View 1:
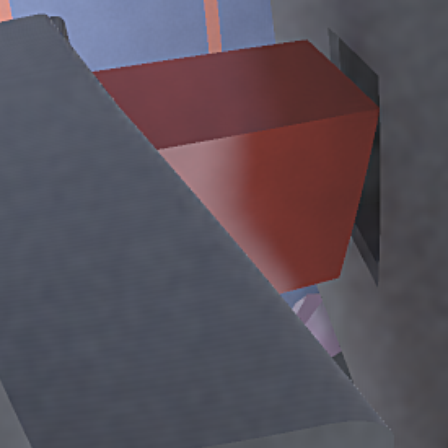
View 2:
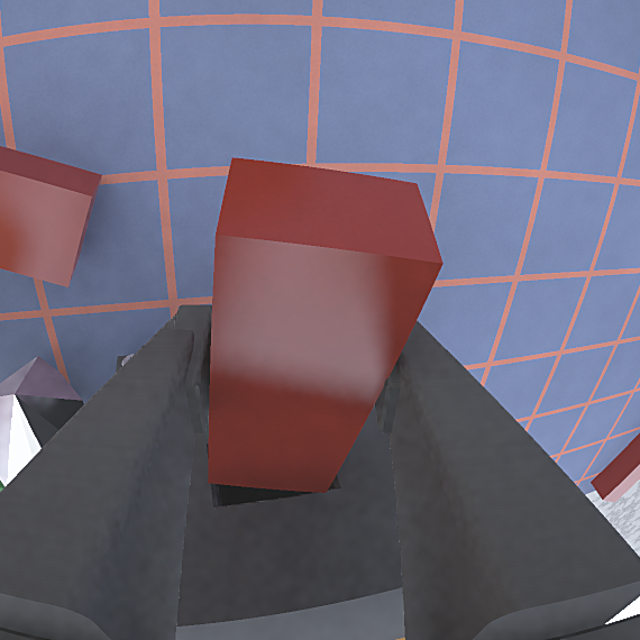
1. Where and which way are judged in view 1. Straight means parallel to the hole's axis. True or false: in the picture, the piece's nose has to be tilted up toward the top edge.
False
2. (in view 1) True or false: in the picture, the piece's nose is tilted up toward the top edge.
True
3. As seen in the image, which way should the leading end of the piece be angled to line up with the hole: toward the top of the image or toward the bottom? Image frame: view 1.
bottom
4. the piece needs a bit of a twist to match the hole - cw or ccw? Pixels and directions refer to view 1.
ccw
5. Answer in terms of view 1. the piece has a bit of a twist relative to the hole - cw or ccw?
cw
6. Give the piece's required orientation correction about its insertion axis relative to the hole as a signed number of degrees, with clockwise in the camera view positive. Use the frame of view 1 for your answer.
-12°
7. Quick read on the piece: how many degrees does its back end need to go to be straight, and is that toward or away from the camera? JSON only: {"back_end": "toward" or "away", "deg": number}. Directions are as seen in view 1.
{"back_end": "away", "deg": 16}
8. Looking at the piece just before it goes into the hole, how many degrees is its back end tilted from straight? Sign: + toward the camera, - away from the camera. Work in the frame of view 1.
+16°
